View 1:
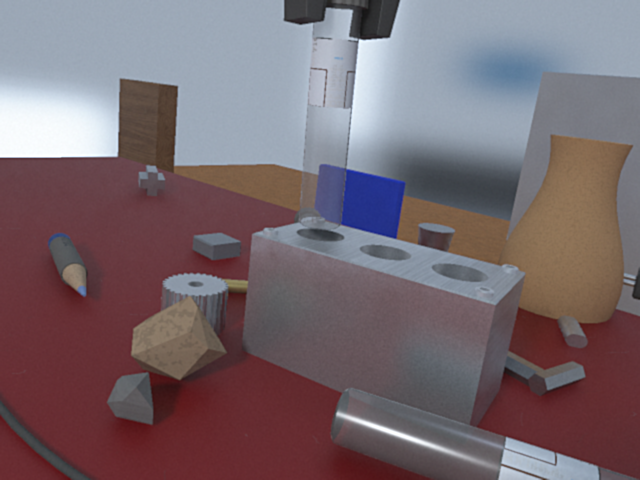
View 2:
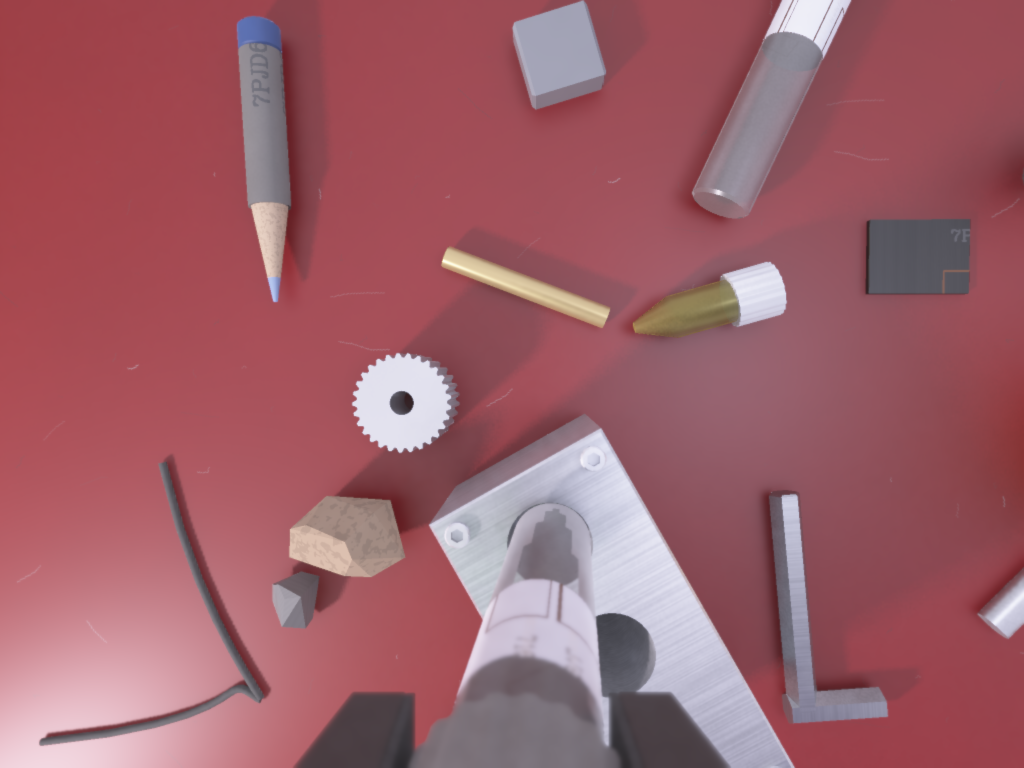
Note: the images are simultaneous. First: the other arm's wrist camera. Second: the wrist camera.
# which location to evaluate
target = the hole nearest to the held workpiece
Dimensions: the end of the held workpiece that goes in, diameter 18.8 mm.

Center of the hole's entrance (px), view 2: (549, 545)
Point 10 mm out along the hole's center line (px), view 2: (550, 557)
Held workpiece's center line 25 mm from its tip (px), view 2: (546, 576)
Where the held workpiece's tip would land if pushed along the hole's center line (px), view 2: (551, 535)
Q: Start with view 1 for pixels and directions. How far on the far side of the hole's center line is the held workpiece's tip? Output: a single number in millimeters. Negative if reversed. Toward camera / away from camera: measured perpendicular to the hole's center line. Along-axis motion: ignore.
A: 2.3
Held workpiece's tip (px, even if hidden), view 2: (551, 540)
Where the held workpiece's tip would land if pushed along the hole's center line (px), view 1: (318, 233)
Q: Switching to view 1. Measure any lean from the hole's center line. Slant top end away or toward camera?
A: away
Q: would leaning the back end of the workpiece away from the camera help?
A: yes
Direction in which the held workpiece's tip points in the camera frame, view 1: [-0.08, 0.95, 0.31]
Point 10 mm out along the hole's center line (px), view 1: (323, 212)
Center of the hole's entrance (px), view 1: (320, 234)
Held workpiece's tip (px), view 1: (319, 224)
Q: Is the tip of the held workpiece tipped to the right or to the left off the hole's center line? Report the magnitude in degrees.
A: 2° right
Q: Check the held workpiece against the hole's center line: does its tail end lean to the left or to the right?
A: Left
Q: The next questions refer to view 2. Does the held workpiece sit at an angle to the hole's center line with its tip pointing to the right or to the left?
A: Right
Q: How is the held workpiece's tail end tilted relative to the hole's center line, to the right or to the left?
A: Left
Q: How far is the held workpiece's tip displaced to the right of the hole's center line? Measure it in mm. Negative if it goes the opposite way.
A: 0.5
